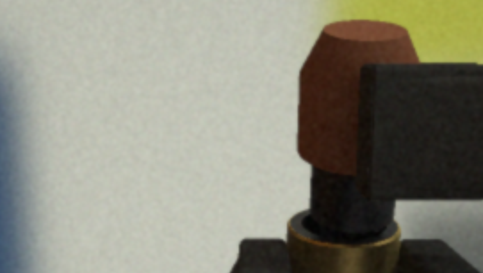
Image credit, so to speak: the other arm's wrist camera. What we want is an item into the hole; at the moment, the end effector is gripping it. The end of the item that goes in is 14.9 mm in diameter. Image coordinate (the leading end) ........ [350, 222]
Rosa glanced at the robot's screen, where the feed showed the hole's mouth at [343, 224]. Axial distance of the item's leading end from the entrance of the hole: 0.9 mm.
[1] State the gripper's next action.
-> Tilt the item's tail end 8° further from the camera, pivoting on its leading end. Shift the item 1 mm to the left and 2 mm further from the camera. Then push it straight in.
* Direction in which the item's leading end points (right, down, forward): [0.00, 0.88, 0.48]
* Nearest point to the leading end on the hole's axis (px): [343, 219]
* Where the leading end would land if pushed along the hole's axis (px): [350, 227]
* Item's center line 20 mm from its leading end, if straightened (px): [356, 111]
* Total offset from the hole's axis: 2 mm
